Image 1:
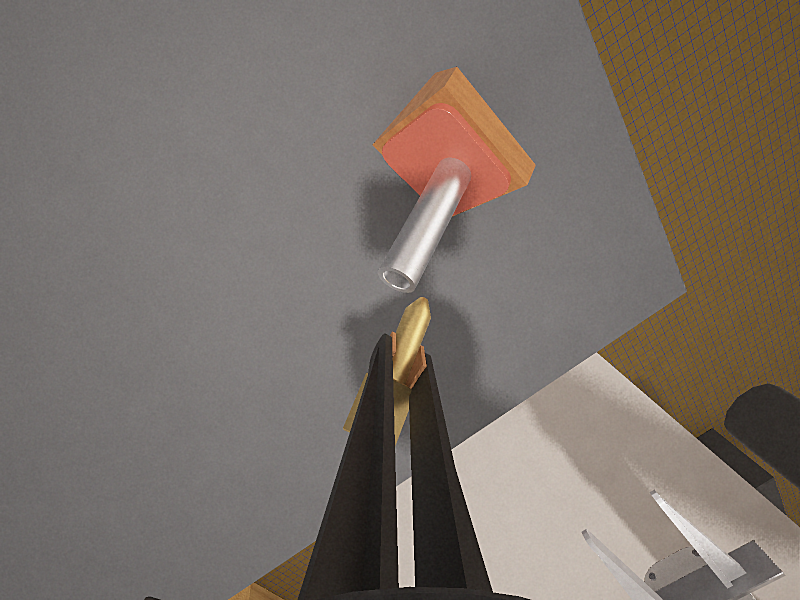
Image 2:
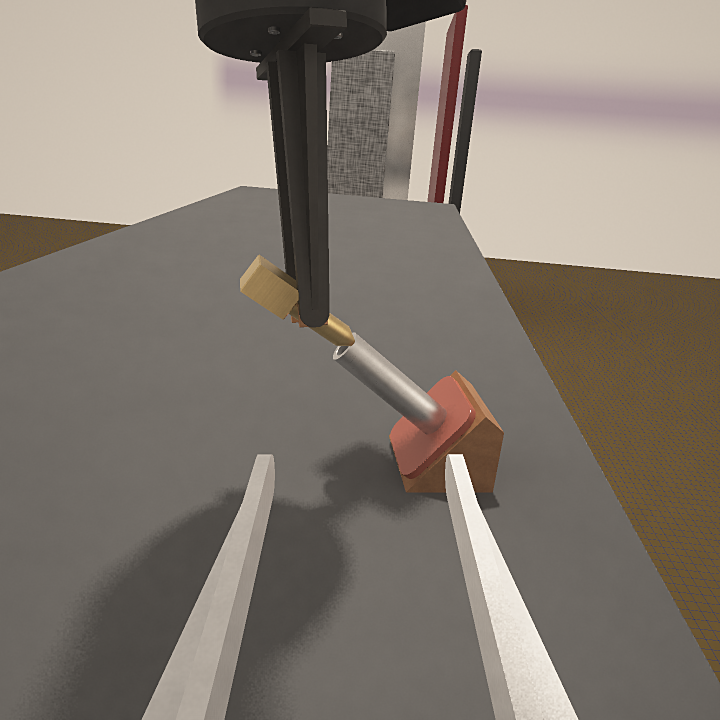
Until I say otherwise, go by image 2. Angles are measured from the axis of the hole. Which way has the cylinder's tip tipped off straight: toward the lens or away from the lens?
Away from the lens, by 6°.
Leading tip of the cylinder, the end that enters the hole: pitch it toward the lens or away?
Toward the lens
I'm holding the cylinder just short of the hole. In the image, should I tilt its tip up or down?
Down
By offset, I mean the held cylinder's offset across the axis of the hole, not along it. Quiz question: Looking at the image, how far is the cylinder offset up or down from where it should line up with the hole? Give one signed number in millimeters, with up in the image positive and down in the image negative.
+3.8 mm
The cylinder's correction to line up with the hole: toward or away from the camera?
Away
